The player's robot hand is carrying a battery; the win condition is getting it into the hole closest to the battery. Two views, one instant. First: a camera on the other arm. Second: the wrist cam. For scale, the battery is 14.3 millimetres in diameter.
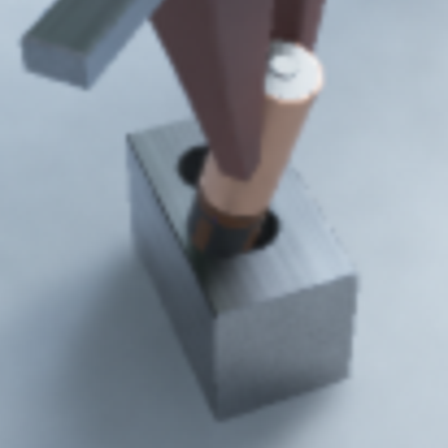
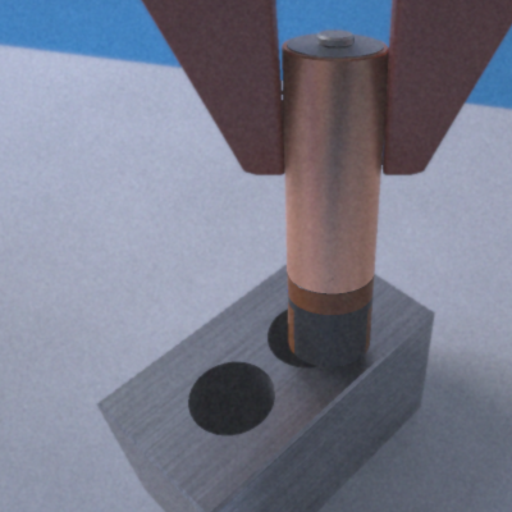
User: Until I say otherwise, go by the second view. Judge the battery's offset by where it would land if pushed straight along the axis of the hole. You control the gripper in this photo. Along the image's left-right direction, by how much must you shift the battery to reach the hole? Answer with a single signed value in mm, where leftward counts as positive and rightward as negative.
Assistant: +3.8 mm

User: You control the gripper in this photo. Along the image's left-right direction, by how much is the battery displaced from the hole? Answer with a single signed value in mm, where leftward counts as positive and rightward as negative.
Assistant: -3.8 mm

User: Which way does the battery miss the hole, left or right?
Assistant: right

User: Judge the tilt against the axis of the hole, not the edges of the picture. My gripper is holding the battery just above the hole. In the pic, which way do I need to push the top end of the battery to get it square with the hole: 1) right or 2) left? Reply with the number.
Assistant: 2

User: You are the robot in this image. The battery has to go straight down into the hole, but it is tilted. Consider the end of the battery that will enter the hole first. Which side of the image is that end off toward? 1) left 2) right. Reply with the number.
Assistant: 1

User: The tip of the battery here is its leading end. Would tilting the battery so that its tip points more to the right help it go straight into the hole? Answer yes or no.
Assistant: yes

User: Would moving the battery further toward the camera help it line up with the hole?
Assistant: No

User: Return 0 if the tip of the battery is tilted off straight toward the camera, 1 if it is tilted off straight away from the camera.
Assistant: 0

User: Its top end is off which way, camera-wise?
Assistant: Away from the camera.

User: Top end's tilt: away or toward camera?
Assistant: away
